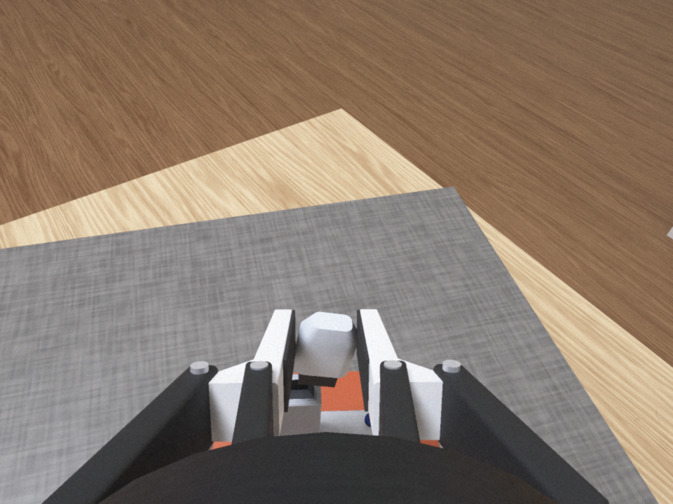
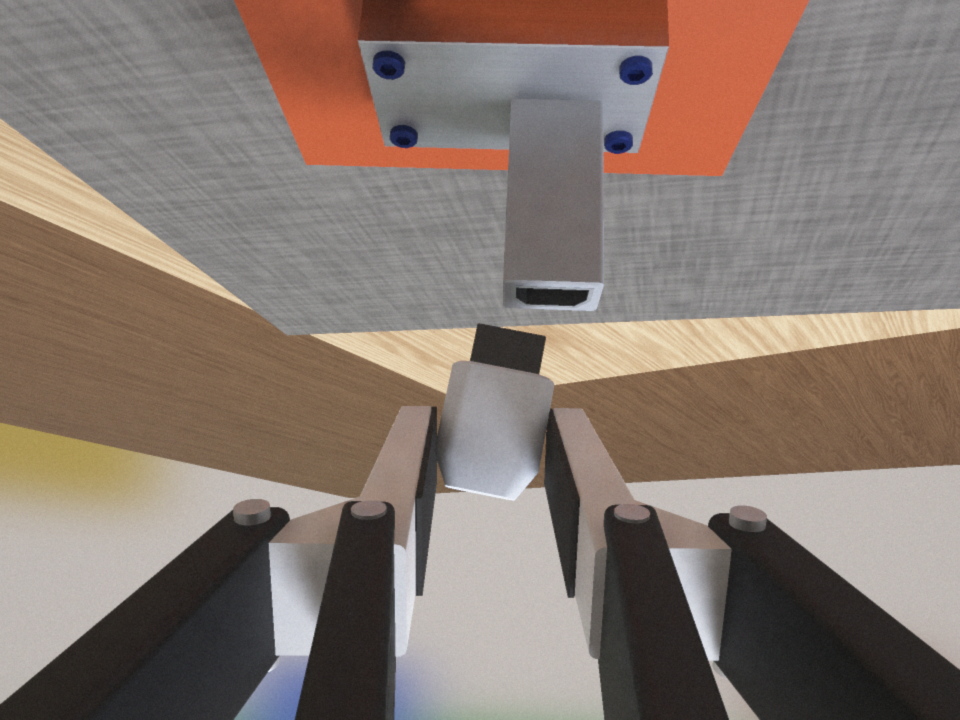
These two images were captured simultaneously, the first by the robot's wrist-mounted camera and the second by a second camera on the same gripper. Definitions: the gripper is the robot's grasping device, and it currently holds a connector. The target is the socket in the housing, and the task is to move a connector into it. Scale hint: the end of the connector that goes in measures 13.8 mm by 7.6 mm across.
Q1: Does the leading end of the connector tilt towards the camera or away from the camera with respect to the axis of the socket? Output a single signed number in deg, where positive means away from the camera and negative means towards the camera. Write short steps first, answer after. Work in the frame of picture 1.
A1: Leading end at (316, 377)
30 mm back along its center line: (331, 325)
If it were straight, that would be at (318, 332)
The difference has a component of 7.3 px away from the camera
At about 2.45 px/mm, that's 7.3 / 2.45 = 3.0 mm
Its rear end leans asin(3.0 / 30) = 6° that way, so its leading end points towards the camera
Answer: -6

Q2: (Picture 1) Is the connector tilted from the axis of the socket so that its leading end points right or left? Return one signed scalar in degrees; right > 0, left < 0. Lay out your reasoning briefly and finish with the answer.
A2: Leading end at (316, 377)
30 mm back along its center line: (331, 325)
If it were straight, that would be at (318, 332)
The difference has a component of 12.8 px right
At about 2.96 px/mm, that's 12.8 / 2.96 = 4.3 mm
Its rear end leans asin(4.3 / 30) = 8° that way, so its leading end points left
Answer: -8
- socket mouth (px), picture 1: (295, 389)
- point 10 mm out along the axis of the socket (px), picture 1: (295, 376)
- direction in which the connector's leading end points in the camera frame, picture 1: [-0.19, 0.74, 0.64]
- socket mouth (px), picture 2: (551, 297)
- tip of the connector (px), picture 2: (511, 334)
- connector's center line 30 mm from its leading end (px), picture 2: (482, 481)
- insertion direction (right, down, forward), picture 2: [0.05, -0.94, 0.32]
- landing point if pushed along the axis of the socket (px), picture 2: (512, 295)
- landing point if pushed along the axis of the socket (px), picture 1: (315, 388)
